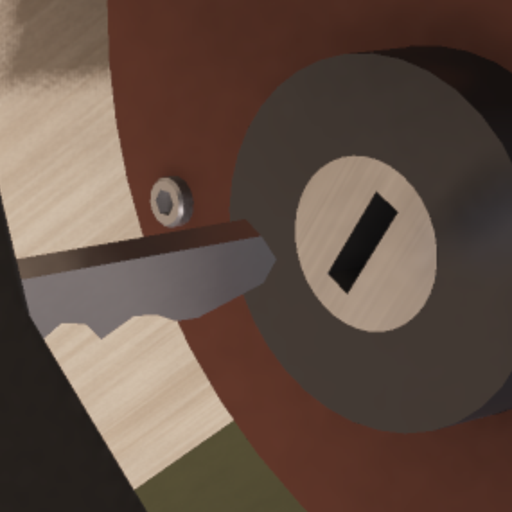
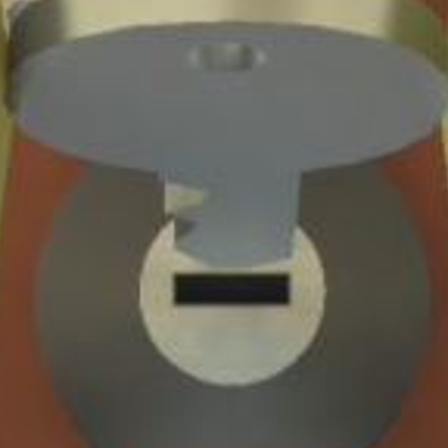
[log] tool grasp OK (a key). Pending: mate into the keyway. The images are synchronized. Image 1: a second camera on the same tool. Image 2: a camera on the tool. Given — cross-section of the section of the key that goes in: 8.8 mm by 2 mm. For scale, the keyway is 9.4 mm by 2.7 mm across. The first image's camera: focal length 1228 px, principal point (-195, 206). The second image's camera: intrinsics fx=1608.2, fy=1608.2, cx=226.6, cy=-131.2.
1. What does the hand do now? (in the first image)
It's lined up and straight, so slide it straight in.
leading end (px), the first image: (262, 262)
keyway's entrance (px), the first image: (361, 243)
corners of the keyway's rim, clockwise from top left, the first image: (376, 190), (399, 212), (347, 294), (327, 273)
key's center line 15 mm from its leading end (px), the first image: (106, 292)
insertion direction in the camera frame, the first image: [0.92, -0.13, 0.37]
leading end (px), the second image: (231, 254)
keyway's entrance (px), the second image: (232, 289)
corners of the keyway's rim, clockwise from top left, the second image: (173, 272), (290, 272), (291, 306), (172, 306)
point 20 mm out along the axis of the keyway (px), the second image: (232, 219)
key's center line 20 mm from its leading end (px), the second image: (229, 172)
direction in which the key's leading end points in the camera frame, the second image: [0.01, 0.47, 0.88]
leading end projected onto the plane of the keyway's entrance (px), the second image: (231, 289)
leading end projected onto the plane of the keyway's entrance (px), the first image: (361, 244)
